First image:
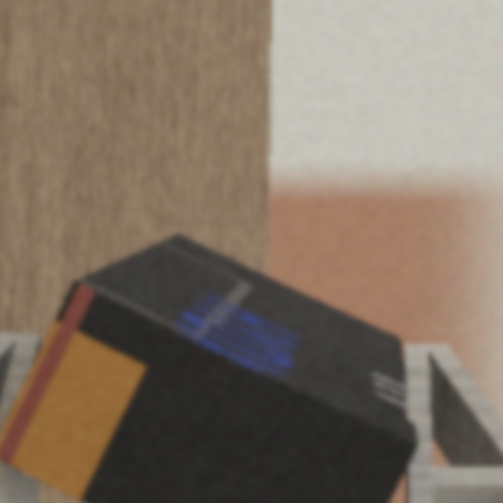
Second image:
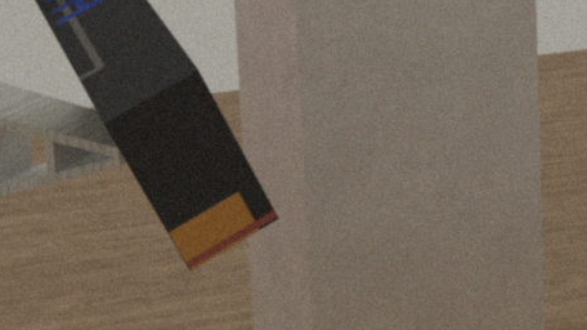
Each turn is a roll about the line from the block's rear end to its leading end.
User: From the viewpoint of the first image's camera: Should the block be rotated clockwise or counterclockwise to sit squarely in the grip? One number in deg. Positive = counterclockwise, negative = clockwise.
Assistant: 25

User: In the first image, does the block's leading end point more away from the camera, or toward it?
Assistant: Away

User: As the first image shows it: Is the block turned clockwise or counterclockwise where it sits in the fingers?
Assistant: Clockwise
